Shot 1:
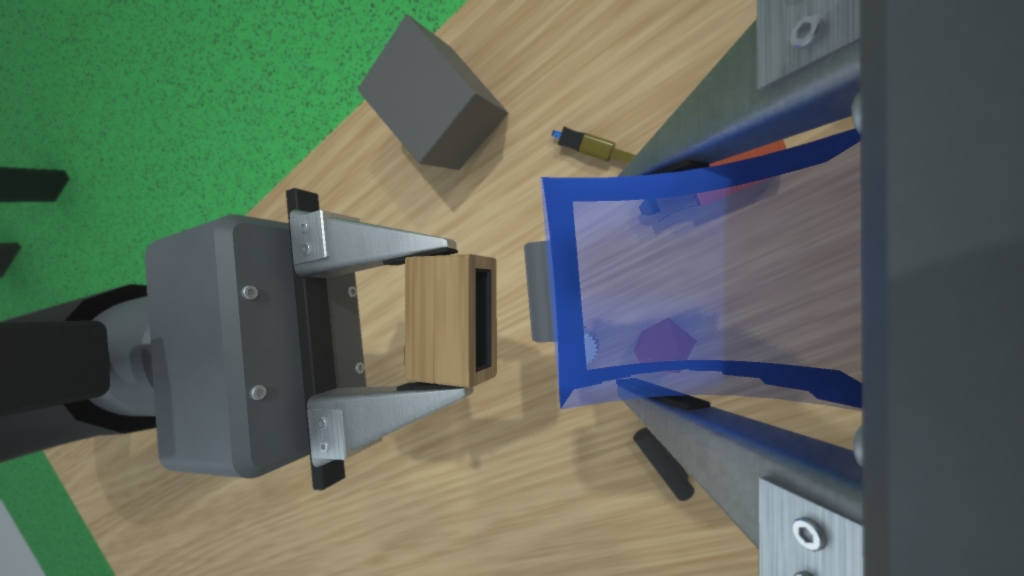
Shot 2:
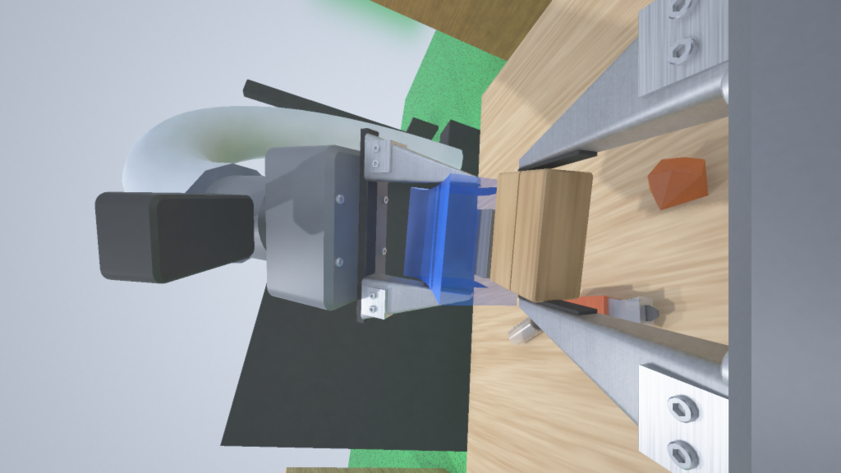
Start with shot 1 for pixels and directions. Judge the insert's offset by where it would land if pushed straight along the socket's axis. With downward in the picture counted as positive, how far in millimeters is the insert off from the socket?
-9 mm
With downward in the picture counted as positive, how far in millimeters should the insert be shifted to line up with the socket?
+9 mm
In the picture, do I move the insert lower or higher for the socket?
Move it lower in the picture.
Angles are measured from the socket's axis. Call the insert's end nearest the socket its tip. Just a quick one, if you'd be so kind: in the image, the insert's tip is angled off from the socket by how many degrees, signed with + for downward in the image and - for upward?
+4°
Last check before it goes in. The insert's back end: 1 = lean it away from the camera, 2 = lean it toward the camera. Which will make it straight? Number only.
2
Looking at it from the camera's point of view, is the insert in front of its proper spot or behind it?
behind
